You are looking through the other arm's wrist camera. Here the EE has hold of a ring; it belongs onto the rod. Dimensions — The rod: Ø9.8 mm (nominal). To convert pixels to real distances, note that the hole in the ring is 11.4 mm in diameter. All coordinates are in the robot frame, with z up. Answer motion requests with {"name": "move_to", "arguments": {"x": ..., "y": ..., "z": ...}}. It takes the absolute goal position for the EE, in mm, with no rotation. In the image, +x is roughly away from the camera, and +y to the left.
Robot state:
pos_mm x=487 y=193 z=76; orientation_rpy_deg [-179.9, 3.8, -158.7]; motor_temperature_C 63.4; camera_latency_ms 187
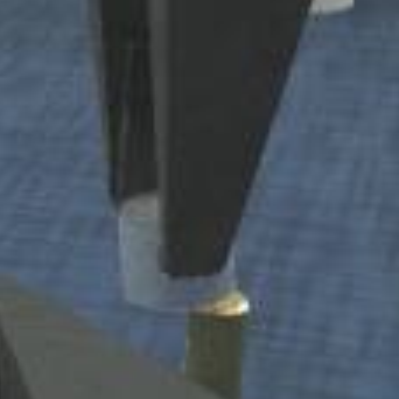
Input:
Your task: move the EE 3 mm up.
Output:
{"name": "move_to", "arguments": {"x": 487, "y": 193, "z": 79}}
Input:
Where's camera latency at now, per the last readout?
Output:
187 ms
